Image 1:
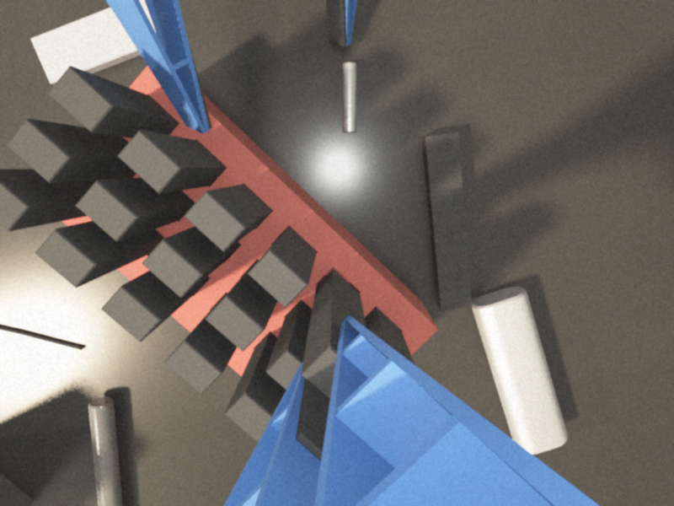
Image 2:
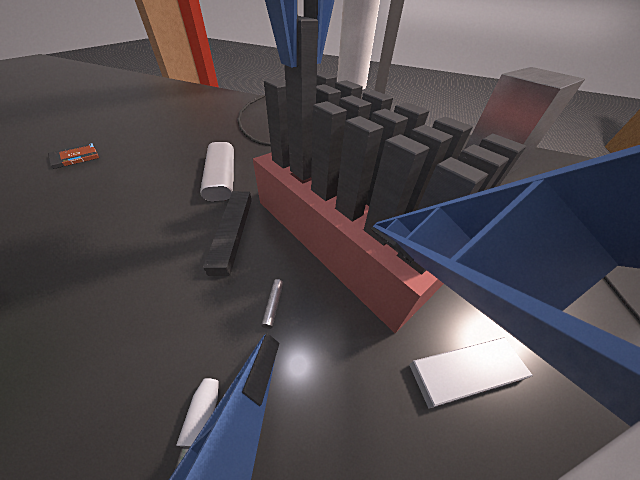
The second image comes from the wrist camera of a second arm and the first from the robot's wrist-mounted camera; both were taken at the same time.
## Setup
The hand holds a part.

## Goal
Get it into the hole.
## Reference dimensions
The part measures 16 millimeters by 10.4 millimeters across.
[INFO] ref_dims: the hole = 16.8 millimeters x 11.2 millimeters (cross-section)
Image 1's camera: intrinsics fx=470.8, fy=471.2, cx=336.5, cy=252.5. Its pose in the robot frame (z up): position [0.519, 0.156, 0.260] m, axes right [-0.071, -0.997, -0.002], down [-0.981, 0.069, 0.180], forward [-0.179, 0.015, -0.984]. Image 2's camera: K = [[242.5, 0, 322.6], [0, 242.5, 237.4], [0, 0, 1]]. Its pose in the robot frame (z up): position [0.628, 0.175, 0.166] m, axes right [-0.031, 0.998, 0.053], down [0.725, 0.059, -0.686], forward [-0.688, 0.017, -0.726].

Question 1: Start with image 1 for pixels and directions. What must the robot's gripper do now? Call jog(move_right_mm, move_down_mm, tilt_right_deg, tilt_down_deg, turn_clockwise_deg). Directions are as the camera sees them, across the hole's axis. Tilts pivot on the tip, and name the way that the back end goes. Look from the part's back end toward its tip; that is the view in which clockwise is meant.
jog(0.0, 0.0, 0, 0, 0)
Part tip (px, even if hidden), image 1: [338, 289]
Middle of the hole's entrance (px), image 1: [338, 288]
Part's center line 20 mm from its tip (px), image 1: [338, 302]
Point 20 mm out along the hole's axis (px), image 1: [338, 301]
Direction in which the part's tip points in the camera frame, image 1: [0.00, -0.18, 0.98]
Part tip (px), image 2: [301, 174]
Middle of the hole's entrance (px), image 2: [302, 176]
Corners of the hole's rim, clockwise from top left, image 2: [289, 173], [301, 169], [314, 178], [302, 183]
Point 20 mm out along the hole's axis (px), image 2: [301, 151]
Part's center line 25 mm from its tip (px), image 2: [301, 142]
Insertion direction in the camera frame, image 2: [-0.05, 0.69, 0.73]
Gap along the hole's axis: 2 mm
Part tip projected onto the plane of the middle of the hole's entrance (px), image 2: [302, 176]
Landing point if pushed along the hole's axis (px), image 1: [338, 288]
